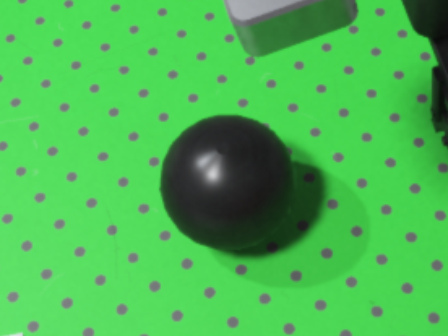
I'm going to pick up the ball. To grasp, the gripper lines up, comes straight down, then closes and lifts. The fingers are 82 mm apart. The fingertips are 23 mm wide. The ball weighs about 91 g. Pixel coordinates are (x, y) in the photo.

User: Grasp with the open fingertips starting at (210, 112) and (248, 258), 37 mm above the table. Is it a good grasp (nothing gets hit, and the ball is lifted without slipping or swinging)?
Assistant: Yes
